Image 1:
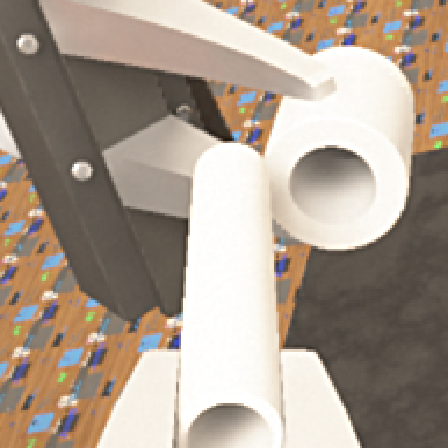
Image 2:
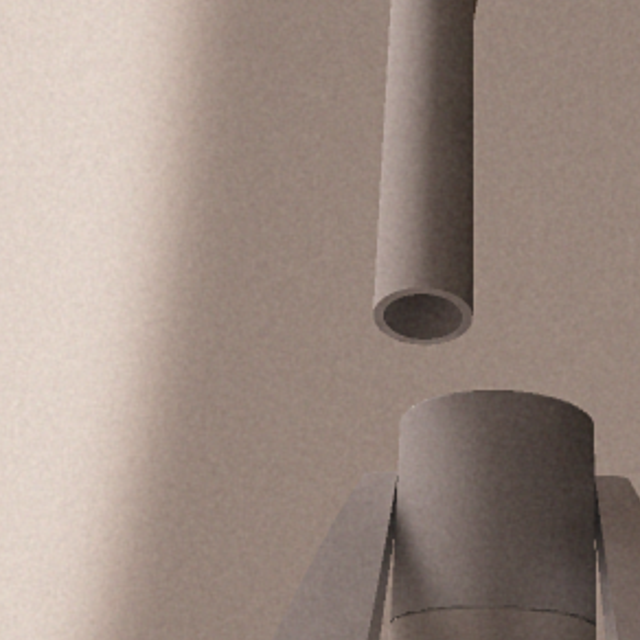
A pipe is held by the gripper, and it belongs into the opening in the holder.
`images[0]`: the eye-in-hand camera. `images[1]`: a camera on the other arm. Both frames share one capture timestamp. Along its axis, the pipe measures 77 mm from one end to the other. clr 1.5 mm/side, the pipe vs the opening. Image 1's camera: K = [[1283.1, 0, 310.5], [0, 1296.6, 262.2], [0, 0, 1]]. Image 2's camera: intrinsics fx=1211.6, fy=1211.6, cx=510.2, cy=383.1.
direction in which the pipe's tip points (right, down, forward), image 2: [0.01, 0.85, -0.53]
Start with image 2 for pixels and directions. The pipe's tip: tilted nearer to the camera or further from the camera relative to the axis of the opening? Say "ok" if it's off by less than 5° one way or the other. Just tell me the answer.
nearer
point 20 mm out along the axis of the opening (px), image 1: [321, 242]
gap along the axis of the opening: 9.3 mm
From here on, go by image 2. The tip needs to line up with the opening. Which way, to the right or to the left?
right
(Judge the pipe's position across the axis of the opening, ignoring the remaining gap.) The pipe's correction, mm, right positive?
10.3 mm
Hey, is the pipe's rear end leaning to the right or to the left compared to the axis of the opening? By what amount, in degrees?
left, 1°
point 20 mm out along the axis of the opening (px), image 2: [499, 292]
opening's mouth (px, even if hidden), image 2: [497, 424]
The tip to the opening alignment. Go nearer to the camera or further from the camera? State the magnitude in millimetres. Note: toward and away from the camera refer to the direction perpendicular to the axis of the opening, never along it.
further, 13.9 mm
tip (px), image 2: [423, 317]
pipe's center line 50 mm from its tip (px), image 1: [230, 324]
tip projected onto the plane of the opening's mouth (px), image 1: [240, 154]
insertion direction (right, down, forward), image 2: [-0.01, 0.93, -0.37]
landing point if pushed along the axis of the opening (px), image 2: [420, 384]
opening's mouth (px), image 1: [332, 186]
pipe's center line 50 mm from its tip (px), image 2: [431, 45]
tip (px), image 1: [231, 178]
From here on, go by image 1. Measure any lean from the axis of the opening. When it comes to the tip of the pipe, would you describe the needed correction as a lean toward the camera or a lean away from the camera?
Toward
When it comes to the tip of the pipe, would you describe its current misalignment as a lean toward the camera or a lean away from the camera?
Away
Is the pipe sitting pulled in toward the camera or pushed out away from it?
Pulled in toward the camera, 0.9 mm.
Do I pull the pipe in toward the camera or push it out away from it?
Push it out away from the camera, 0.9 mm.
